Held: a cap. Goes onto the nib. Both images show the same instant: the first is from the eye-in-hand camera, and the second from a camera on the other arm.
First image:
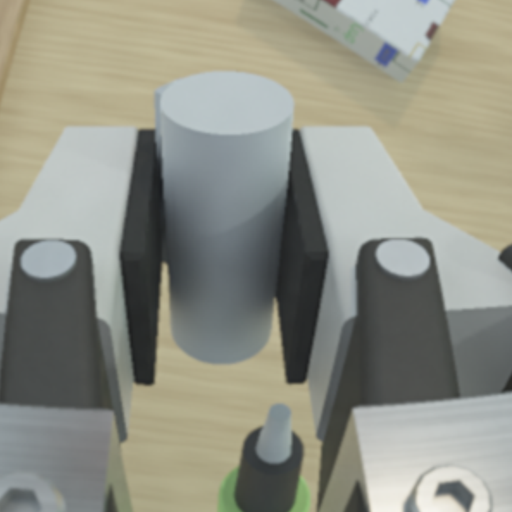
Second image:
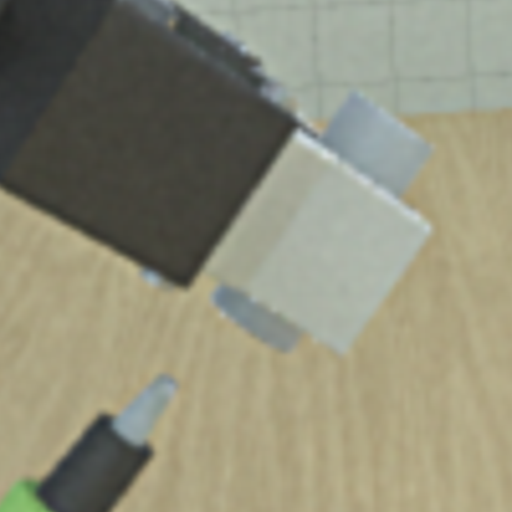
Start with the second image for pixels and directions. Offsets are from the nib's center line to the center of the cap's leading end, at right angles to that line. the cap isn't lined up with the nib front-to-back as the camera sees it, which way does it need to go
forward, toward the camera
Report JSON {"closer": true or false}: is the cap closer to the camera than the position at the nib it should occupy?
{"closer": false}
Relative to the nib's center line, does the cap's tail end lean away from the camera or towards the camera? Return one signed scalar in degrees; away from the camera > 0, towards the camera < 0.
0
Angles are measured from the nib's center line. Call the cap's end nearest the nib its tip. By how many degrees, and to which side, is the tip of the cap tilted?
4° to the right
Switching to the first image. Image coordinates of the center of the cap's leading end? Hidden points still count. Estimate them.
[221, 326]
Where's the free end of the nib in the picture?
[280, 411]
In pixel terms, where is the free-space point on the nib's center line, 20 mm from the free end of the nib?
[296, 307]
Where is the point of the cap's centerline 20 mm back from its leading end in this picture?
[224, 207]
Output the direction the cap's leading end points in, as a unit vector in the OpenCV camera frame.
[0.00, 0.83, 0.55]
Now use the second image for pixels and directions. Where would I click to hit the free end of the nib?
[169, 379]
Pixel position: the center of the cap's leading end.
[250, 326]
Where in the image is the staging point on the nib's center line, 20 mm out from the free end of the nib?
[263, 261]
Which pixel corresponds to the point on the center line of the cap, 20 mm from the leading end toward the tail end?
[335, 204]
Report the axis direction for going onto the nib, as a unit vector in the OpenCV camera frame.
[-0.63, 0.74, 0.23]
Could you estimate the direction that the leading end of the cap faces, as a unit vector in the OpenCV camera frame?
[-0.58, 0.78, 0.23]
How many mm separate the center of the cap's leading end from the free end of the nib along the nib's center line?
10.9 mm
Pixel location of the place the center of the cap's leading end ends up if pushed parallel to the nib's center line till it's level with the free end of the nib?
[201, 387]
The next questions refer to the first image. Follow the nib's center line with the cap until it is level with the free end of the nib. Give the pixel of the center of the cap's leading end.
[218, 380]
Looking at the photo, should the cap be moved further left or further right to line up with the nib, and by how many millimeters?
Further right, 9.1 mm
